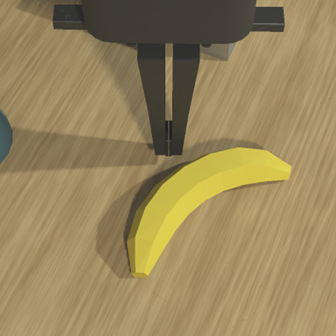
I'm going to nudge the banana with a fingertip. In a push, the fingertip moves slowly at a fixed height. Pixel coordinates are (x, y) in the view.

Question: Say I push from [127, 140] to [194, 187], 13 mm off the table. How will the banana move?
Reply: It slides along with almost no turn.
